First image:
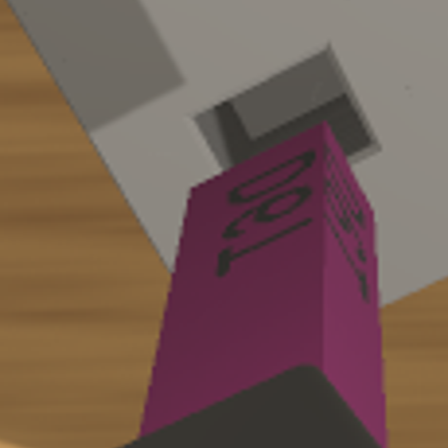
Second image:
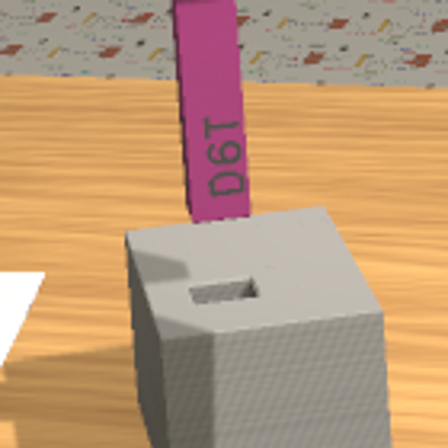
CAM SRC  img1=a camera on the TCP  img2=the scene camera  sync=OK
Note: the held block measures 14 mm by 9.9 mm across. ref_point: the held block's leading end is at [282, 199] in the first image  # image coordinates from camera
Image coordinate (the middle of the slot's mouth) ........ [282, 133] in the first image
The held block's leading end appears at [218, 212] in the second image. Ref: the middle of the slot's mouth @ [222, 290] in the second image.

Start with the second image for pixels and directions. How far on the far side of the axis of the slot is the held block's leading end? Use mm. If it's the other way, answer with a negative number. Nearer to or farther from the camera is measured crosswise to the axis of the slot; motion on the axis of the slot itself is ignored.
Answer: 0

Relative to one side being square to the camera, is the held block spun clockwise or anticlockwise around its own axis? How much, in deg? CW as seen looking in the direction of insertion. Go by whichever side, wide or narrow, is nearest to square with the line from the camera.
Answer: Anticlockwise, 8°

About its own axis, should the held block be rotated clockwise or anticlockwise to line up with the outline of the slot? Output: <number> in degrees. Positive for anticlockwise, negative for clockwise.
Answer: 0
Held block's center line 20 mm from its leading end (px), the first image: [276, 287]
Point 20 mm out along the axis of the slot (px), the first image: [277, 204]
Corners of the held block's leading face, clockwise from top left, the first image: [190, 187], [326, 119], [374, 212], [241, 275]
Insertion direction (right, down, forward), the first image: [0.02, -0.52, 0.86]
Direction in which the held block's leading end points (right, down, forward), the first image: [0.02, -0.52, 0.85]
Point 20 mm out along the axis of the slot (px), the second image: [216, 209]
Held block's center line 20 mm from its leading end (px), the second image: [212, 132]
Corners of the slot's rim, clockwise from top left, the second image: [187, 284], [249, 276], [258, 295], [194, 303]
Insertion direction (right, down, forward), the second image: [0.07, 0.99, 0.13]
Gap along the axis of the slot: 19 mm
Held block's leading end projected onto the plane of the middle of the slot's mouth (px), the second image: [224, 289]
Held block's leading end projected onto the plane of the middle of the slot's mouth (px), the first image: [287, 132]
